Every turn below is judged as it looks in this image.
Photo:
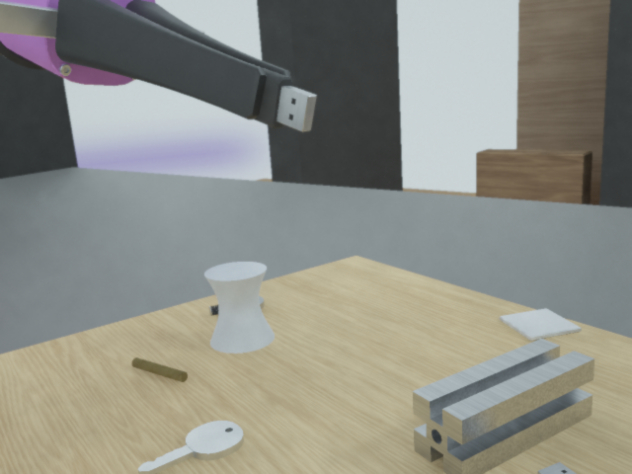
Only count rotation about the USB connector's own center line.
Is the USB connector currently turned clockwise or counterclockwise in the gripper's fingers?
Counterclockwise
